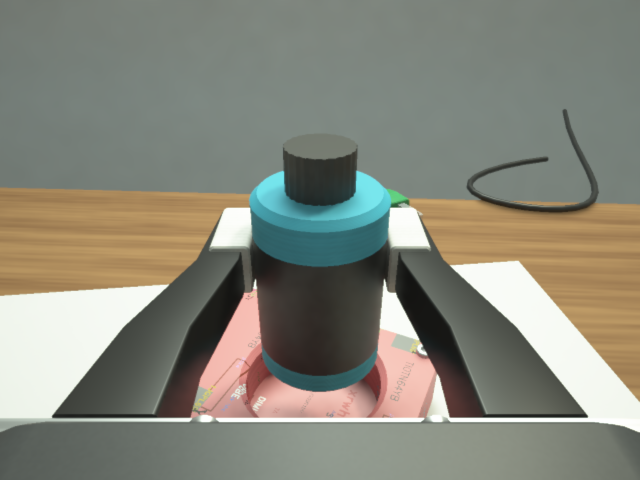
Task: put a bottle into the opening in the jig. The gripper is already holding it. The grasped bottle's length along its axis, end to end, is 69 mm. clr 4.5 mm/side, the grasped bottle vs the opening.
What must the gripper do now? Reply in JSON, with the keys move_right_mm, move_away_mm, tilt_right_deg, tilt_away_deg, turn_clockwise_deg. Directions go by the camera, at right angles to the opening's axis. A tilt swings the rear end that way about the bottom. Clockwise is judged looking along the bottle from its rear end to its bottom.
{"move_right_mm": -2.1, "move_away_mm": 1.6, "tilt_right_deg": 0, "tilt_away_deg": 0, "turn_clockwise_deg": 0}

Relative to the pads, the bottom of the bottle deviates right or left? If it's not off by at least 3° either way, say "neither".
neither

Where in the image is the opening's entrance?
[313, 374]

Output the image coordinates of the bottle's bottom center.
[319, 350]

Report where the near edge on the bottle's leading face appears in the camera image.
[320, 391]

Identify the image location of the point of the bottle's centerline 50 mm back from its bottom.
[320, 213]

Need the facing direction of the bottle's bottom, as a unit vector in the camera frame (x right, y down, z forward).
[0.00, 0.86, 0.52]

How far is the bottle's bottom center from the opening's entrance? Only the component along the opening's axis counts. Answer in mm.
12.6 mm

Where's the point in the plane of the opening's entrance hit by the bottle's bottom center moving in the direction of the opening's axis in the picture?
[319, 378]
